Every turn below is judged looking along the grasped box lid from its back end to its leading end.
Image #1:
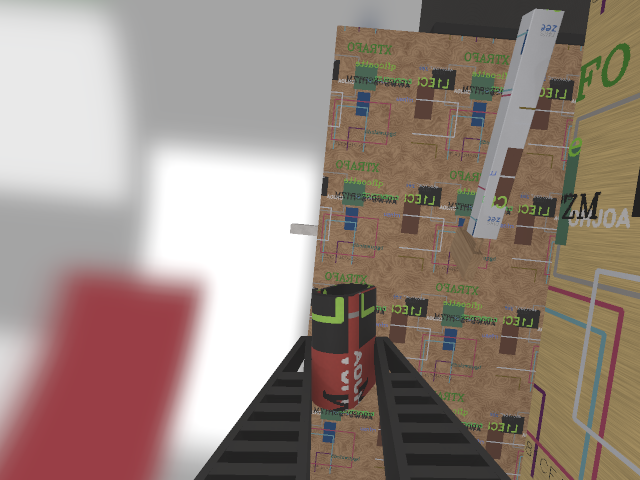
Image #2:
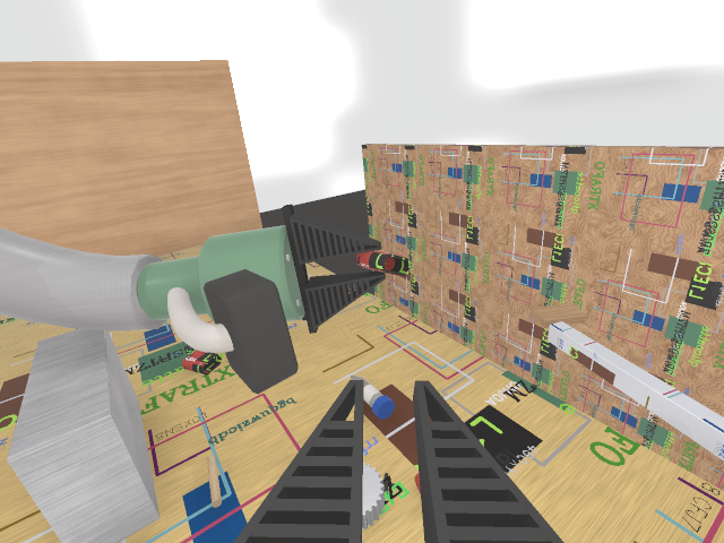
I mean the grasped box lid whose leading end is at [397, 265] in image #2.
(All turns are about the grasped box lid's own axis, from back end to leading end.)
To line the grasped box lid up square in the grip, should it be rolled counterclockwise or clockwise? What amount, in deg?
27 degrees clockwise

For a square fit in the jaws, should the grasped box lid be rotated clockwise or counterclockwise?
clockwise
